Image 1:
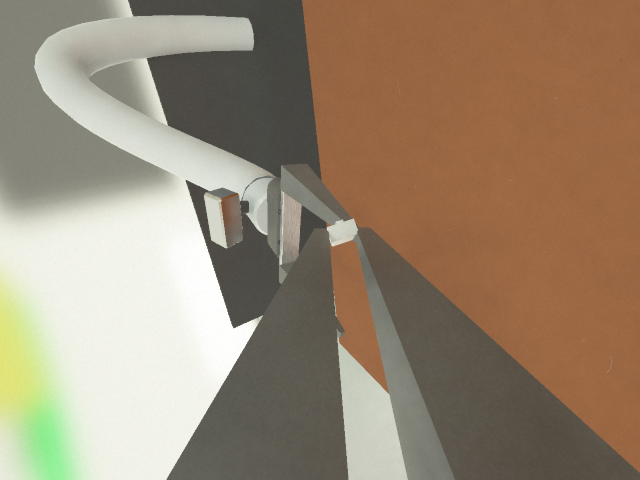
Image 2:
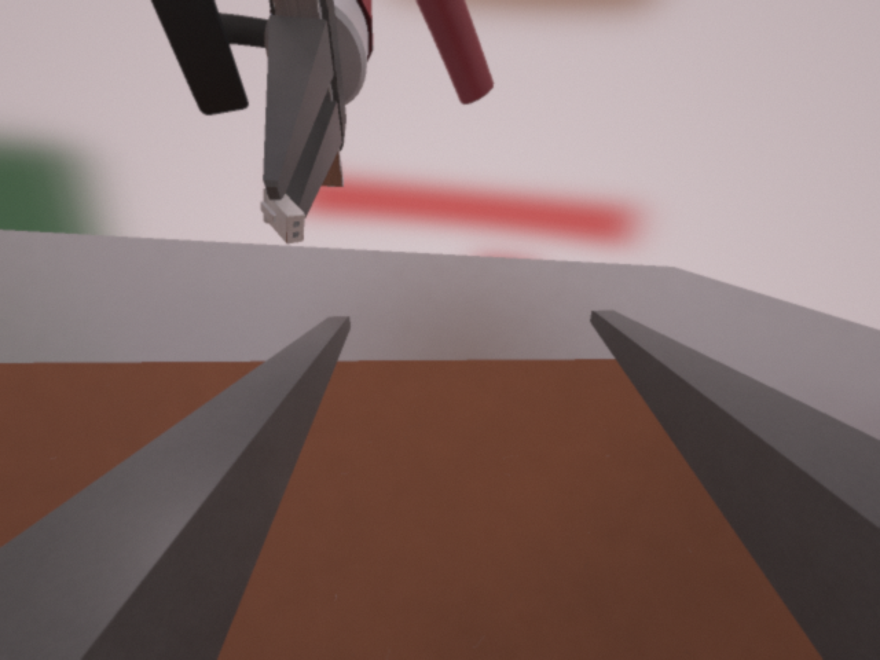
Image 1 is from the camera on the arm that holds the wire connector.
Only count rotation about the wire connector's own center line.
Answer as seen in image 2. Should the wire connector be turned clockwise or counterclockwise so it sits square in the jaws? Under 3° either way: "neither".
counterclockwise
